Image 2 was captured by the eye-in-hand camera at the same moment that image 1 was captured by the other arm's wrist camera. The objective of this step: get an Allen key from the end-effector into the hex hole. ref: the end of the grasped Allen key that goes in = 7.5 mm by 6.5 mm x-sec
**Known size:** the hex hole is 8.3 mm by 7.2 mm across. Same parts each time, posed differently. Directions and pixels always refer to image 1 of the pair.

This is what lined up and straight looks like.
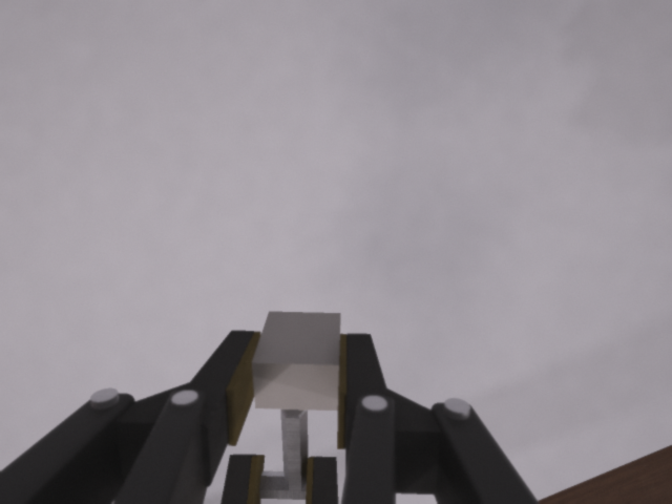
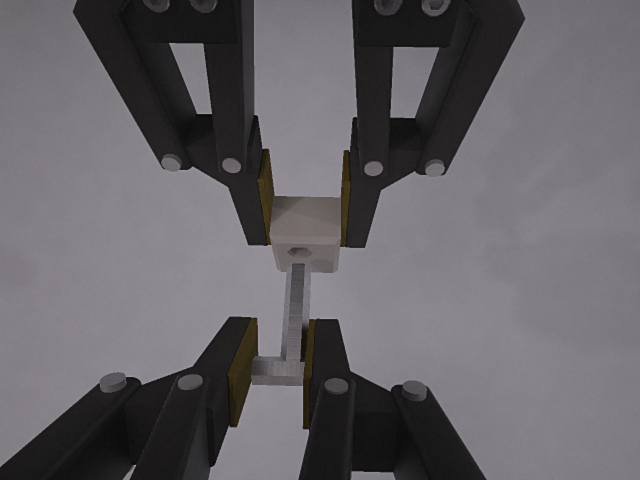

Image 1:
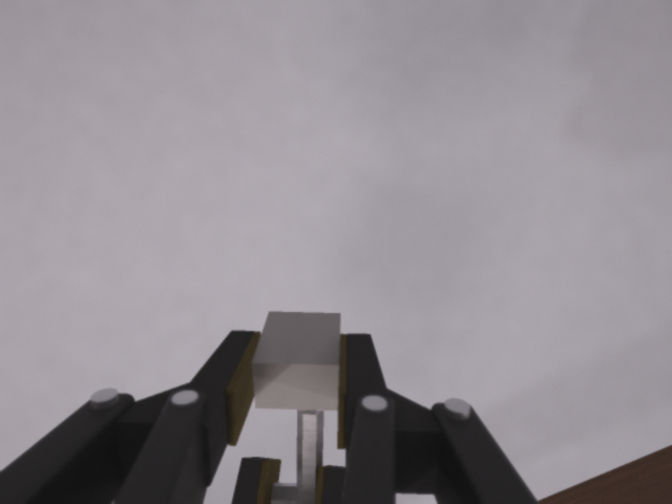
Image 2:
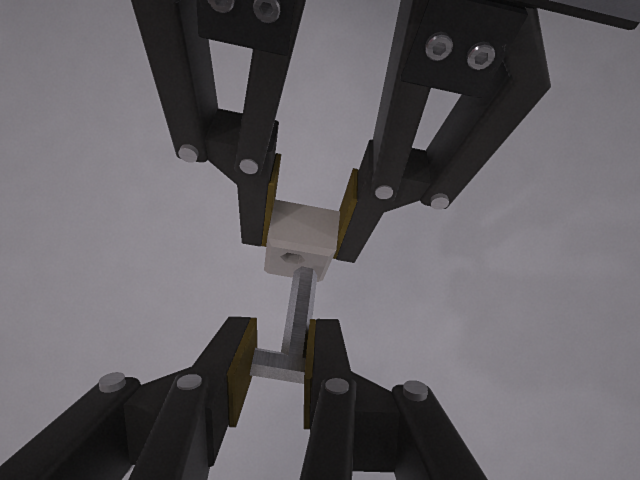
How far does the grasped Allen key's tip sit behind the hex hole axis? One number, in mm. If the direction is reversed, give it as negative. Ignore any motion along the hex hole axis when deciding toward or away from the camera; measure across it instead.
-0.7
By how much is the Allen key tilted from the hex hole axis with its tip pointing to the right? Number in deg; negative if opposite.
1.7
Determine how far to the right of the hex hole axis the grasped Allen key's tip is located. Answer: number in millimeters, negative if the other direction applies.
4.6
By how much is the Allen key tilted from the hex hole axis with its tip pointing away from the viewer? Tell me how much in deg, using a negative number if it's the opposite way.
8.7
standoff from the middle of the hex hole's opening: 3.9 mm

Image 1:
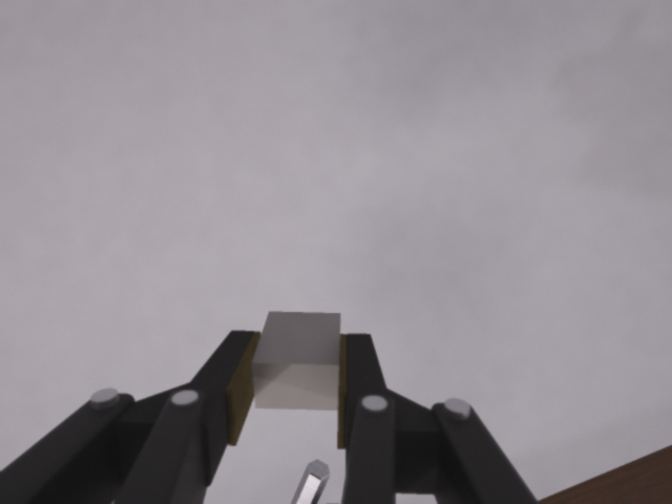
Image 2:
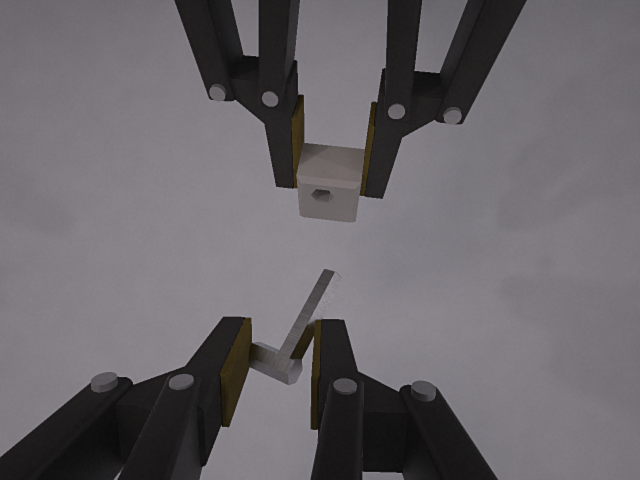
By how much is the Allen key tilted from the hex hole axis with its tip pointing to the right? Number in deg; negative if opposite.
18.5
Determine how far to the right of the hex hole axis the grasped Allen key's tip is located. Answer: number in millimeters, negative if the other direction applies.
7.1
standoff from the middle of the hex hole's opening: 28.6 mm

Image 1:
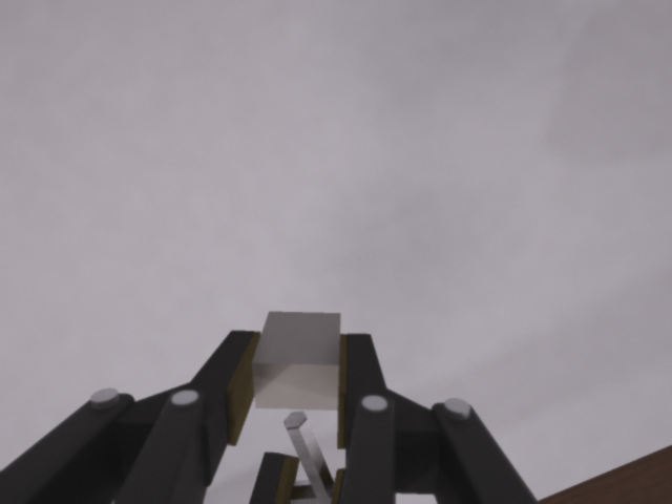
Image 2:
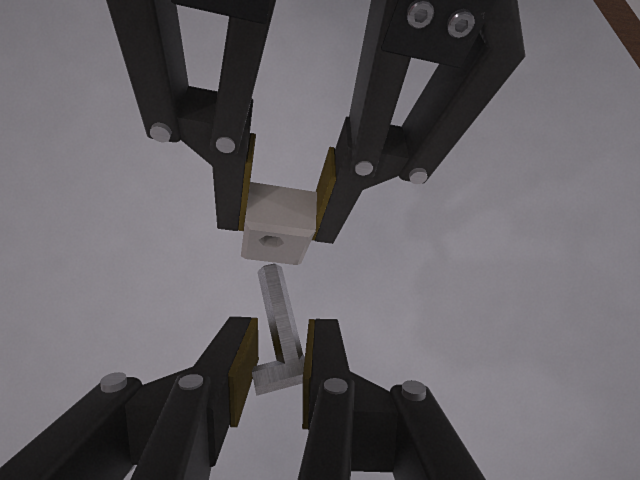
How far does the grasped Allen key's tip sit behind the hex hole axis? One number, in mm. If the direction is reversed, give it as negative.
0.0
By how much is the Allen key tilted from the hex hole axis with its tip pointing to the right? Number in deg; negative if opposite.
-16.9
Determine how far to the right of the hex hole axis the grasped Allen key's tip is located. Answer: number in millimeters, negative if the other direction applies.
0.1
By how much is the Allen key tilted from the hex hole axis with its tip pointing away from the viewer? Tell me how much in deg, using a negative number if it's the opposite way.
2.0
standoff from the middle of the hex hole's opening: 9.0 mm
